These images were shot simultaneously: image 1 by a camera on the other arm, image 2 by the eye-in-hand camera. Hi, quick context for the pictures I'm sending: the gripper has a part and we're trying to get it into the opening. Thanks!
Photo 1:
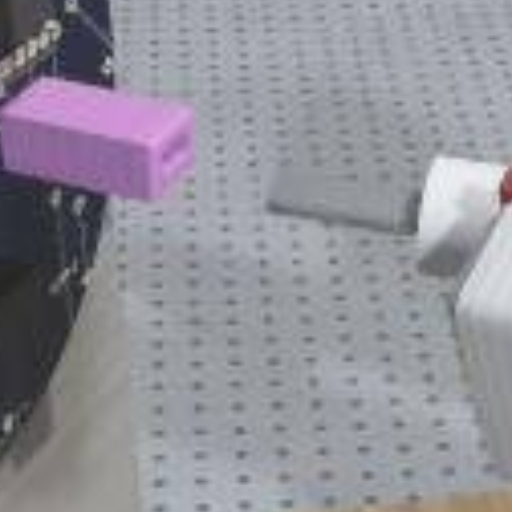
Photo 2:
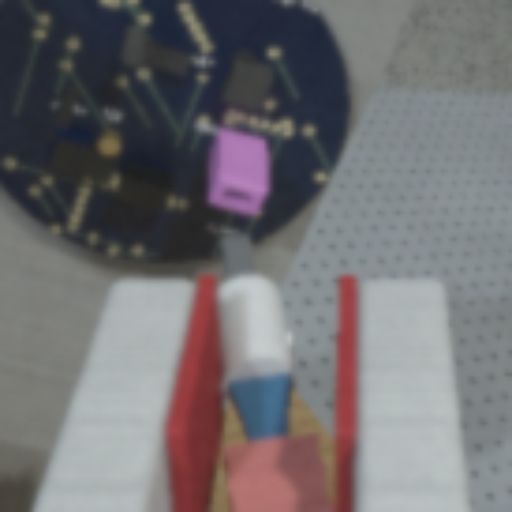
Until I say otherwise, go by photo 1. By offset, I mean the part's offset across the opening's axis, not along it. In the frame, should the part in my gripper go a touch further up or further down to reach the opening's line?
up
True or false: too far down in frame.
True
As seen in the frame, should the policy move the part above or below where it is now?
Above
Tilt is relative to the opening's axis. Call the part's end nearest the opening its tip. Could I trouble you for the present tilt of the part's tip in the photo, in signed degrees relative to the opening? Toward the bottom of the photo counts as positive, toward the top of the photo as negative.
+3°
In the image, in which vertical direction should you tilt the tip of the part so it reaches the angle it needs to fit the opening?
Up
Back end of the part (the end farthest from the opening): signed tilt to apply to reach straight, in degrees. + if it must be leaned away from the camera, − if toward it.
-6°
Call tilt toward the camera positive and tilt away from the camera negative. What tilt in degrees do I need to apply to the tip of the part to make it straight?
-6°
